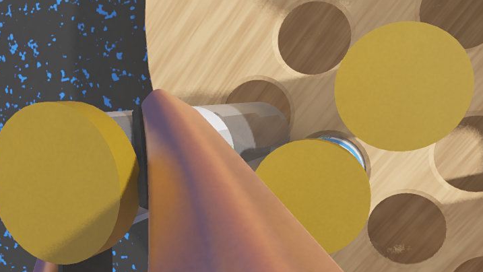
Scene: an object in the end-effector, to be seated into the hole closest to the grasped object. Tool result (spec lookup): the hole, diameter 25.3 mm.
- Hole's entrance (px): [255, 114]
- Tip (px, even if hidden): [258, 134]
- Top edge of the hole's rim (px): [256, 79]
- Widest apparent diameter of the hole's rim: 69 px
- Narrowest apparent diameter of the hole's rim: 67 px
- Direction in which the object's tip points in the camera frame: [0.45, -0.15, 0.88]
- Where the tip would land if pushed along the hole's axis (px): [259, 134]
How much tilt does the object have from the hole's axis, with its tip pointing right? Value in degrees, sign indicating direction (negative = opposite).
7
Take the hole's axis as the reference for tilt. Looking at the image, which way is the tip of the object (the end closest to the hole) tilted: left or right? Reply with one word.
right
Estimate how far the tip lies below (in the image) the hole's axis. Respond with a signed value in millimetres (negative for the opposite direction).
7.5
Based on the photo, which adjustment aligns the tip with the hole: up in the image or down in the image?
Up
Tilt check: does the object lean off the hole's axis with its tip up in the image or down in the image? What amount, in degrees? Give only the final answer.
Up, 2 degrees
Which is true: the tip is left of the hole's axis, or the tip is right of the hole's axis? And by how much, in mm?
Right, 1.5 mm
